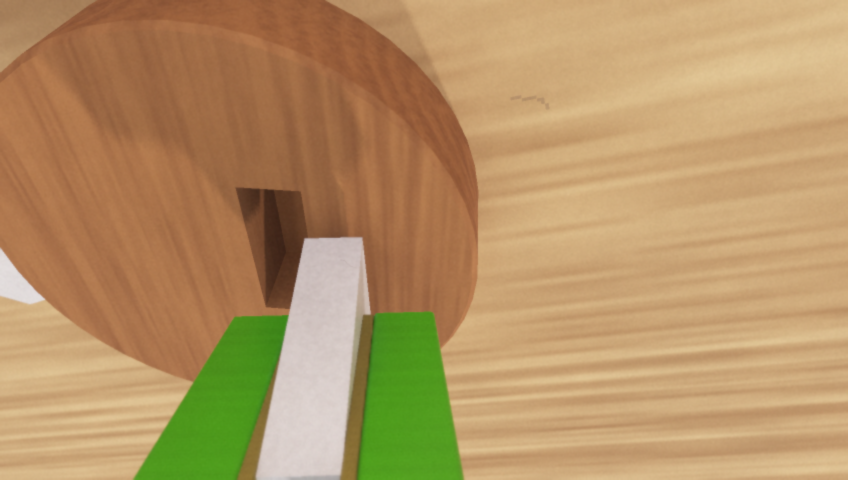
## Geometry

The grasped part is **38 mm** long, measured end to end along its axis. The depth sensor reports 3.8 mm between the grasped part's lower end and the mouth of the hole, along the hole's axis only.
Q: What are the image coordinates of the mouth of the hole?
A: (281,255)

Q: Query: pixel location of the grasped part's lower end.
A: (342,297)

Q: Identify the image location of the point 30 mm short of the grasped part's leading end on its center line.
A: (323,468)

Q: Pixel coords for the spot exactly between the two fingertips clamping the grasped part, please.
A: (338,359)

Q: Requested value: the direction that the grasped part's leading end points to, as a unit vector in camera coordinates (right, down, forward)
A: [-0.02, -0.66, 0.75]

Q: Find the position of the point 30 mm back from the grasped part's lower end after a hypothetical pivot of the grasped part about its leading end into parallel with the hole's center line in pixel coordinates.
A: (301,470)

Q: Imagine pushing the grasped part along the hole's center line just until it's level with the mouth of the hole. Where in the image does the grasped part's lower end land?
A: (346,280)

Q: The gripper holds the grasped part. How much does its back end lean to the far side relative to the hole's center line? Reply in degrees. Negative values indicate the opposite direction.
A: -3

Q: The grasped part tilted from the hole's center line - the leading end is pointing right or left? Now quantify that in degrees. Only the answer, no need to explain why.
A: left, 5°

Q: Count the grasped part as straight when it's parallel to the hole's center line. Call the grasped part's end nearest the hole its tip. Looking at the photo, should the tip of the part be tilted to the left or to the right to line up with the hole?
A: To the right.

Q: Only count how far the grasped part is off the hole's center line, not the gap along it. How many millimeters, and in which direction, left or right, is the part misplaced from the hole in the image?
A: 11.7 mm, right

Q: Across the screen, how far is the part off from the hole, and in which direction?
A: 11.7 mm to the right

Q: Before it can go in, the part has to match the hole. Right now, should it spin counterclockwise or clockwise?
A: clockwise

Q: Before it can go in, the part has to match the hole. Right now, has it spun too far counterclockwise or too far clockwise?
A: counterclockwise

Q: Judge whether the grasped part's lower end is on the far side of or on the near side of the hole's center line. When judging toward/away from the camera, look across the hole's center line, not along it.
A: far side

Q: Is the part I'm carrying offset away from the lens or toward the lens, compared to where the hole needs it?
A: It's offset away from the lens.
